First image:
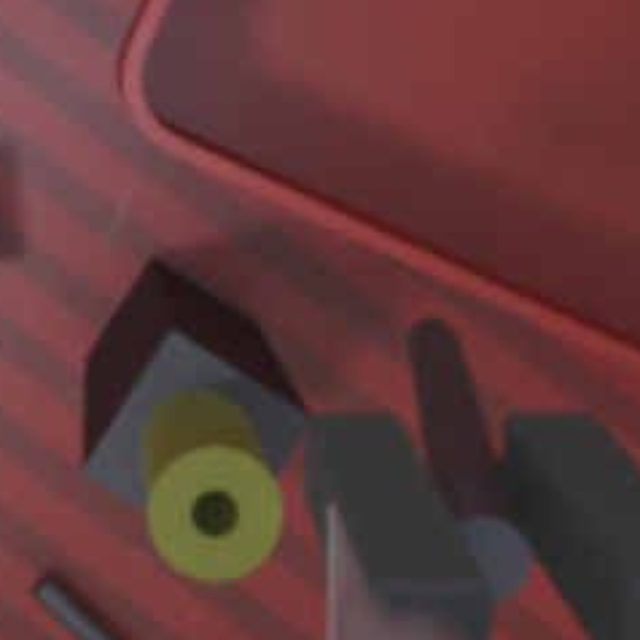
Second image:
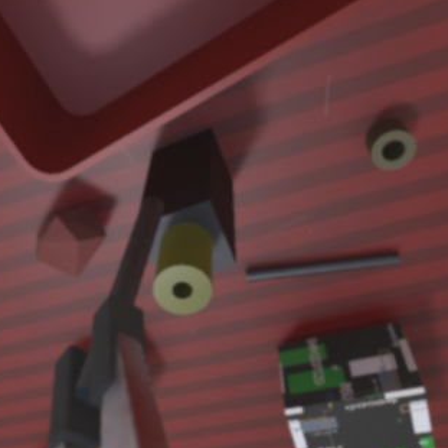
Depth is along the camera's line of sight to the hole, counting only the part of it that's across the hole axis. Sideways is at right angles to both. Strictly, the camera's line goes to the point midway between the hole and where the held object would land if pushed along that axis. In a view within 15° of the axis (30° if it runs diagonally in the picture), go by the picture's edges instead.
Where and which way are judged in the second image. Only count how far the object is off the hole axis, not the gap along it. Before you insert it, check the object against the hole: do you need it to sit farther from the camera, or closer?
Farther

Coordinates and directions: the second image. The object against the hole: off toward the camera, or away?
toward the camera

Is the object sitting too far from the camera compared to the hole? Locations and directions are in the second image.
No

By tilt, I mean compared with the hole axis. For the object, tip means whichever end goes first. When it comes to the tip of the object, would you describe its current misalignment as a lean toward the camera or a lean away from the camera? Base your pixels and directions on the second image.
Toward

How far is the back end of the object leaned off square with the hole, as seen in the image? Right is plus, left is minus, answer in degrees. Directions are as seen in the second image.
-6°

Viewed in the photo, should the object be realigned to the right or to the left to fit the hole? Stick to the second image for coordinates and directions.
Right
